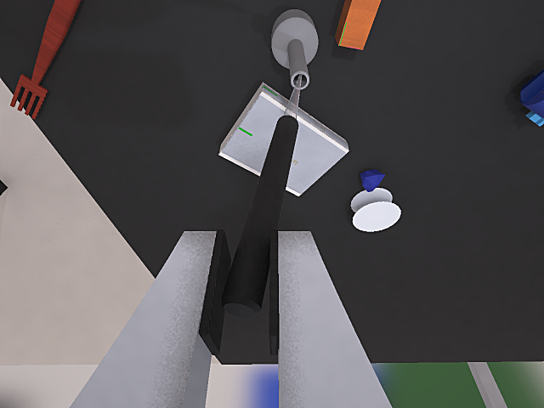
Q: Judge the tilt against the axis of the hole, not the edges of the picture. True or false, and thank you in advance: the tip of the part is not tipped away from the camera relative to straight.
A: False
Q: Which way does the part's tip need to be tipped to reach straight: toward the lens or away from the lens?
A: Toward the lens, by 3.5°.
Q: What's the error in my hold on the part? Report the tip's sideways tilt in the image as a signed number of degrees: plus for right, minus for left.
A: 8.9°
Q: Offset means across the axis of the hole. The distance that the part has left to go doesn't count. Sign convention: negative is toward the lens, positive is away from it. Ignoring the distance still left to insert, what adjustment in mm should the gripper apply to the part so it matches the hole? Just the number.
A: 4.0
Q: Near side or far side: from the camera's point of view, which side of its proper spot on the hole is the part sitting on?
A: Near side
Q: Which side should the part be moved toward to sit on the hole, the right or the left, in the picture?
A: left
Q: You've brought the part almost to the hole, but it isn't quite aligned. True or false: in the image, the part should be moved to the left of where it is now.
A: True
